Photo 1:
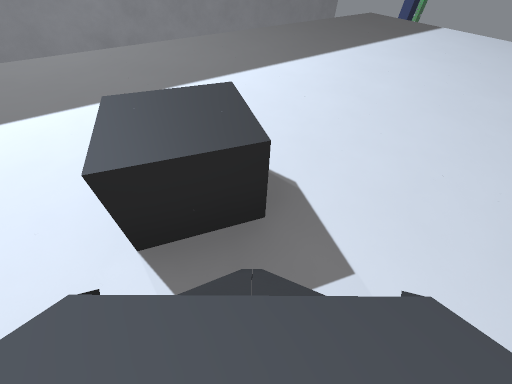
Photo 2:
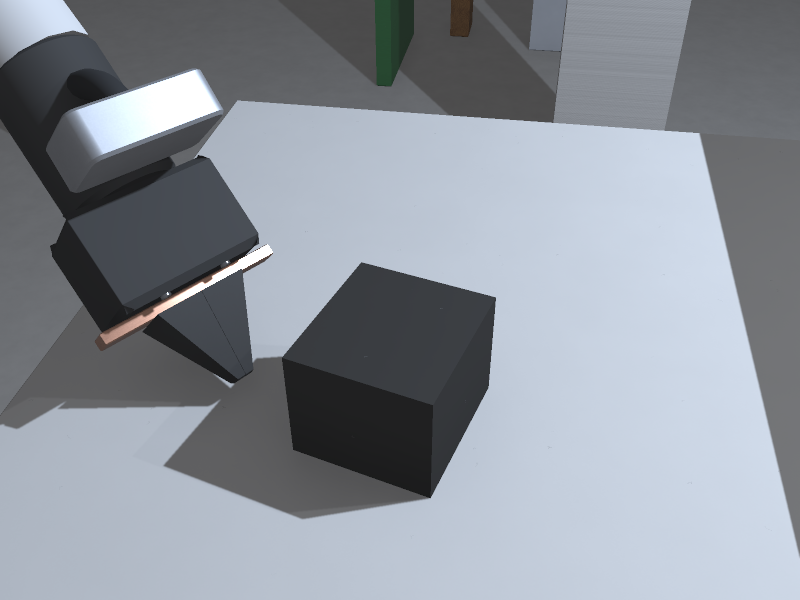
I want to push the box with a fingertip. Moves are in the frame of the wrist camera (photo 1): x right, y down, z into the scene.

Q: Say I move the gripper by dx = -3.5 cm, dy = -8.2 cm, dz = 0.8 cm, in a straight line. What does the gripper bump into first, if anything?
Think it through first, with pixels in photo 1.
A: Path of the gripper's tip: (251, 278) to (181, 106)
Height above the table: 1.2 cm to 6.2 cm
After 4.3 cm, a finger hits the box at (206, 182).
Answer: The box

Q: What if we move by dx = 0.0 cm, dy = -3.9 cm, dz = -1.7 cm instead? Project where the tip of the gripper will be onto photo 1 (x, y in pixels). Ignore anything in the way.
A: (251, 195)
